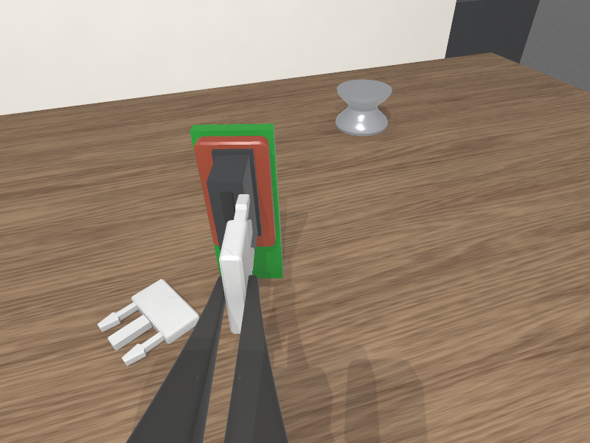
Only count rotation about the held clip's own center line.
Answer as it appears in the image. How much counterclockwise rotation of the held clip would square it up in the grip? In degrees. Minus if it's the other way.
0
